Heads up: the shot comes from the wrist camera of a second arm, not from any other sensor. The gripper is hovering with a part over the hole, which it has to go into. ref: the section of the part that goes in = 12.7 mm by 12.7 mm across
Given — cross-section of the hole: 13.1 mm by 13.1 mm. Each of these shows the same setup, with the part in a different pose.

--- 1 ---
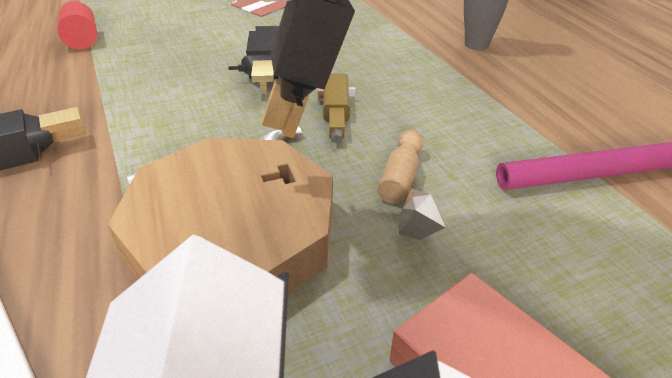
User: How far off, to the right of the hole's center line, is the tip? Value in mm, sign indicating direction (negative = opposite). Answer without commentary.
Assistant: 1.5
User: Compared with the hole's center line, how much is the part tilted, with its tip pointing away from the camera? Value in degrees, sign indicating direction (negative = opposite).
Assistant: -4.1
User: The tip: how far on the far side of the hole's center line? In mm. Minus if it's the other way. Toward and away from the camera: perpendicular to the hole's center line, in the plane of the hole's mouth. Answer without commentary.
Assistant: -1.6
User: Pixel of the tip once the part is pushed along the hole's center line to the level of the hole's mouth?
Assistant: x=280, y=177
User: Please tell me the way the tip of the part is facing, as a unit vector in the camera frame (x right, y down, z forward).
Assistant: [-0.35, 0.78, 0.51]

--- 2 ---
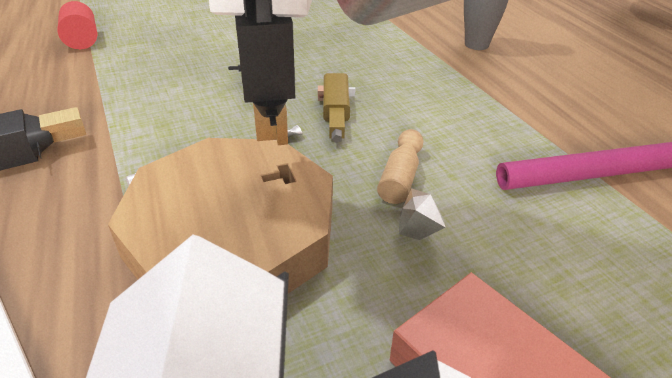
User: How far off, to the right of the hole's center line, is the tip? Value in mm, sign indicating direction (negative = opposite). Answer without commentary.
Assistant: -1.0
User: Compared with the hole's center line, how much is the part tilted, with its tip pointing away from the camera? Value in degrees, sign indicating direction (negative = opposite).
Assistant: 2.0
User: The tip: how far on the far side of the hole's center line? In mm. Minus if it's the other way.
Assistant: 6.4
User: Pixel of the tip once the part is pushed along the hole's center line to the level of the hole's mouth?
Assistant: x=274, y=166
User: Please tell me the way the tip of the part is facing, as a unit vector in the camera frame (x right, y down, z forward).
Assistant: [-0.02, 0.74, 0.67]

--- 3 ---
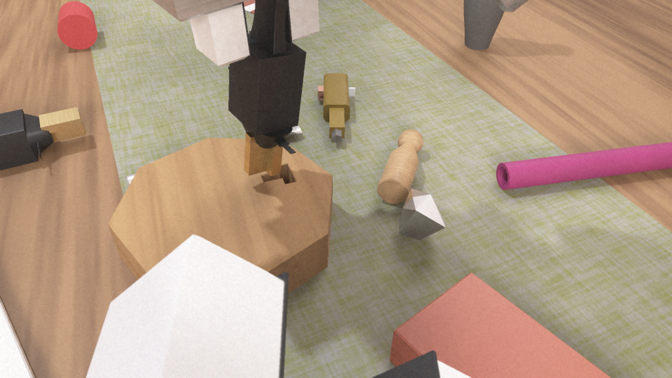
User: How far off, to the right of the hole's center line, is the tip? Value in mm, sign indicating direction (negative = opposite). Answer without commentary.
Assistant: -7.2
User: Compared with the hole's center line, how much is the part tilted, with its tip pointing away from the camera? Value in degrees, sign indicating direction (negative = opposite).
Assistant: -2.6
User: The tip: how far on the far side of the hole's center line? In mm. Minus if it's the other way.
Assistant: -3.2
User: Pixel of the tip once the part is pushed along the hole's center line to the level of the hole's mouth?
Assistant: x=260, y=181
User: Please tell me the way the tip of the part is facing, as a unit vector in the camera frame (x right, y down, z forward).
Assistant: [-0.14, 0.80, 0.59]

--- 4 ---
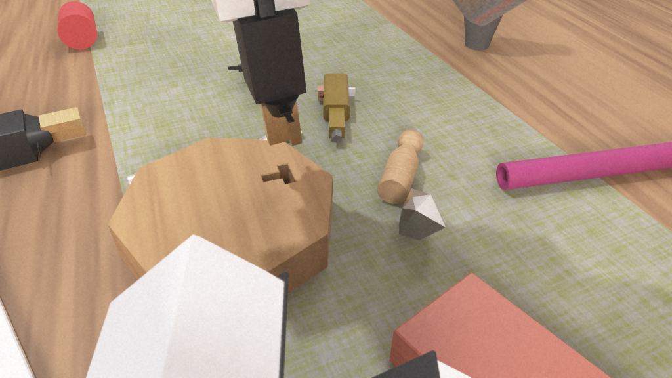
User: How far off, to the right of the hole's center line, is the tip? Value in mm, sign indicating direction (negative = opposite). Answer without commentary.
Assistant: 3.7
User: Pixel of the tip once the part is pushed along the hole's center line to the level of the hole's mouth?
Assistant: x=285, y=175
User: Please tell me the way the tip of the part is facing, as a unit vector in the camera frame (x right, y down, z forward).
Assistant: [0.07, 0.76, 0.64]

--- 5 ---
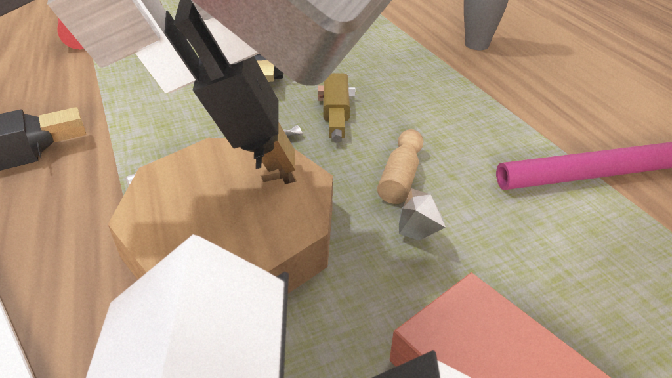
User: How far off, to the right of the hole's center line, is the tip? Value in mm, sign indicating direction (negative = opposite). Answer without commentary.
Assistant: 2.5
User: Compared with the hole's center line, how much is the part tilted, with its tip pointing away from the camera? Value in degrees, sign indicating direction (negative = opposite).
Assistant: 5.6
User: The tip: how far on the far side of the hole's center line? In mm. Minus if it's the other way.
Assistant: 2.4
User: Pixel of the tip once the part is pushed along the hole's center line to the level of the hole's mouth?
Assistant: x=282, y=171
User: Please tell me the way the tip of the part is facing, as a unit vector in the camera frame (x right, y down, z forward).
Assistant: [0.34, 0.63, 0.70]

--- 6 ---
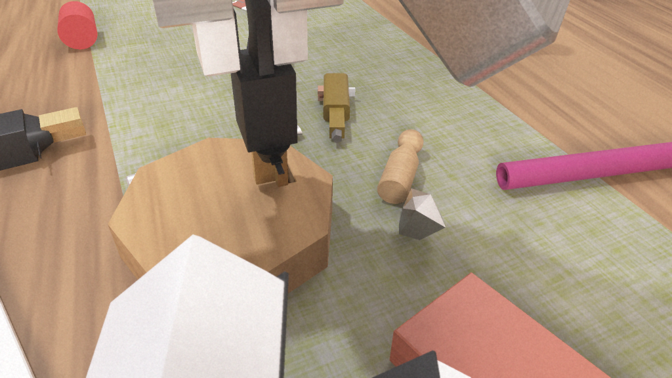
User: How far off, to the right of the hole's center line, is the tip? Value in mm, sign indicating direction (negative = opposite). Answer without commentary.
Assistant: -3.2
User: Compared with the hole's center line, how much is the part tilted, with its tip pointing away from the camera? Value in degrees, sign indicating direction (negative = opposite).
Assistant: 3.1
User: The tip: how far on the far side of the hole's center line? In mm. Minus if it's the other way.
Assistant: -5.7
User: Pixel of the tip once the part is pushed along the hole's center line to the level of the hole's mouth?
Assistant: x=270, y=184
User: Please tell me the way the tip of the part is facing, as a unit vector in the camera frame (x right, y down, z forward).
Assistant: [-0.03, 0.73, 0.68]
